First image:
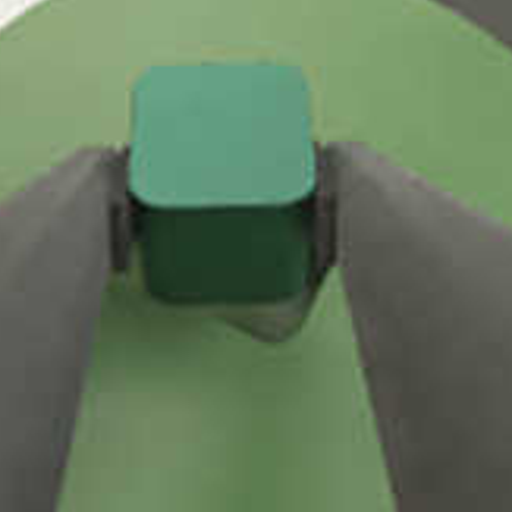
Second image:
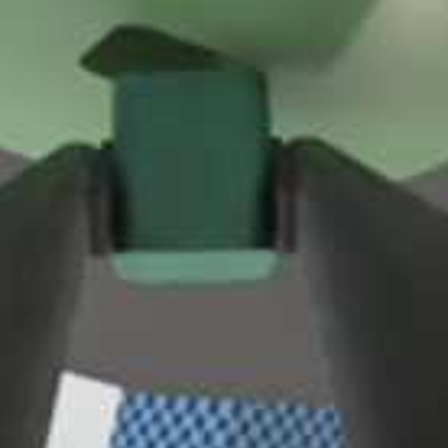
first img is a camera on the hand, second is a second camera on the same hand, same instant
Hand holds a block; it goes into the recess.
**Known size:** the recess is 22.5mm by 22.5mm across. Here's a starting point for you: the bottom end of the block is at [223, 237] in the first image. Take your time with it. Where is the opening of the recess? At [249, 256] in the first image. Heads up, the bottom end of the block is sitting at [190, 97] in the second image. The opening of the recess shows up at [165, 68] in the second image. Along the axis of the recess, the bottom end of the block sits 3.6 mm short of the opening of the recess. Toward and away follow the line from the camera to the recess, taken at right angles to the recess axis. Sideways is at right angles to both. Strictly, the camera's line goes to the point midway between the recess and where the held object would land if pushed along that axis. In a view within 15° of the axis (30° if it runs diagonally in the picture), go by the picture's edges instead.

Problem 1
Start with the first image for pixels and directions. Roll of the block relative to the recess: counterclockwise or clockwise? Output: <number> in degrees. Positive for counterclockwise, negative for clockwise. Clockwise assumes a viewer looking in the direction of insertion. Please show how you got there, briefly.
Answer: Across its leading end, its midline runs from [144, 238] to [301, 234]
Matched to the recess, that would run from [153, 208] to [295, 265]
So it's rolled about 27° counterclockwise
Answer: 27

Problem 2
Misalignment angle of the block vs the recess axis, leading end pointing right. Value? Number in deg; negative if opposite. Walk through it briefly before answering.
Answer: Leading end at [223, 237]
20 mm back along its center line: [221, 155]
If it were straight, that would be at [253, 162]
The difference has a component of 32.0 px left
At about 8.01 px/mm, that's 32.0 / 8.01 = 4.0 mm
Its rear end leans asin(4.0 / 20) = 12° that way, so its leading end points right
Answer: 12
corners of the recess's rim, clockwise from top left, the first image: [214, 165], [349, 232], [287, 354], [141, 278]
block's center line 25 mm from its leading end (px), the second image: [193, 265]
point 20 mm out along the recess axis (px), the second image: [137, 196]
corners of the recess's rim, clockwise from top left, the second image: [69, 65], [126, 16], [269, 70], [197, 112]
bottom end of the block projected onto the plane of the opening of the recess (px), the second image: [195, 76]
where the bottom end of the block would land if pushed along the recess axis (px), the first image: [218, 248]
